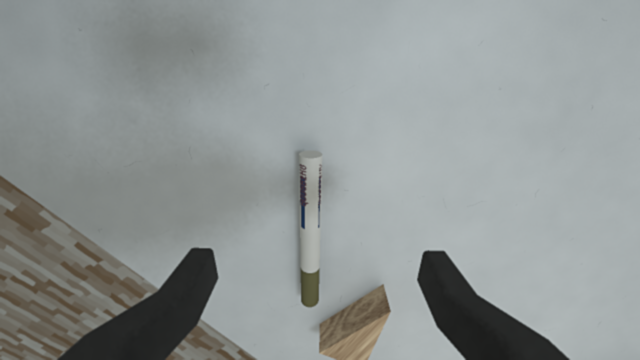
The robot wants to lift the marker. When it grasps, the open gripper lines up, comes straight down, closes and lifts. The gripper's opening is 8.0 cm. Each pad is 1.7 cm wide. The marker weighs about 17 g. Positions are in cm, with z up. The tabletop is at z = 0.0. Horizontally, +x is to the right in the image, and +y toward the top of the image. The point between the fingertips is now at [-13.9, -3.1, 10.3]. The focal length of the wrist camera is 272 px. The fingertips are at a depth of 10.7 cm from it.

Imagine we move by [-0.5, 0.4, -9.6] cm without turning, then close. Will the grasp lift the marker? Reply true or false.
true

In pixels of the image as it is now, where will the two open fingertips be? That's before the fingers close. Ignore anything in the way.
[255, 162] and [369, 164]
